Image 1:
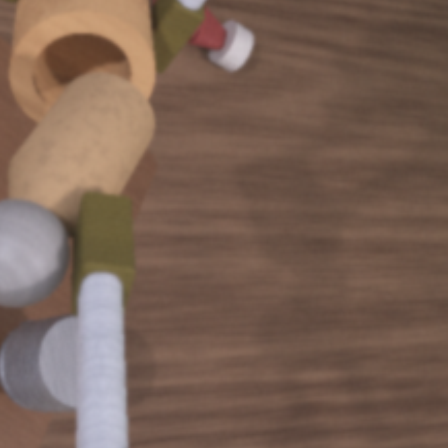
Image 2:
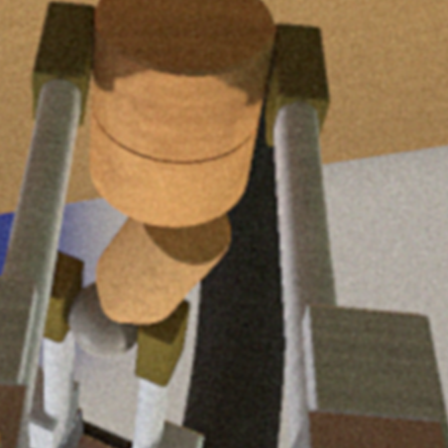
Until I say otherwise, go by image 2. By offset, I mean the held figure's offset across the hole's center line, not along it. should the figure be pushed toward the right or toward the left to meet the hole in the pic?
toward the left
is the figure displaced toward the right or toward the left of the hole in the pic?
toward the right
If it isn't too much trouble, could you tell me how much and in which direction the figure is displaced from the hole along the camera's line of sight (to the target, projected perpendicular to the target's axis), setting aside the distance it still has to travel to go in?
2 mm toward the camera
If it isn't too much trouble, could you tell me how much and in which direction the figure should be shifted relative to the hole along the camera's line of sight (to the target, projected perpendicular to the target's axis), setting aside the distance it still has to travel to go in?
2 mm away from the camera
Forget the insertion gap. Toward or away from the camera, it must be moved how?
Away from the camera
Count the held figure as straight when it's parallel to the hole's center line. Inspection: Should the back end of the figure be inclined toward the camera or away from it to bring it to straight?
The back end should be inclined 5° toward the camera.
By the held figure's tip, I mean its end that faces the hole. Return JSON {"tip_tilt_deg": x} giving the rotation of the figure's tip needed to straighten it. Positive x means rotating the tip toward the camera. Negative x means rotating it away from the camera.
{"tip_tilt_deg": -5}
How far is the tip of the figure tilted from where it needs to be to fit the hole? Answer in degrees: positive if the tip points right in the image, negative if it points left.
+20°
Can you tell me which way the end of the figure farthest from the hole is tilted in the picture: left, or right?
Left
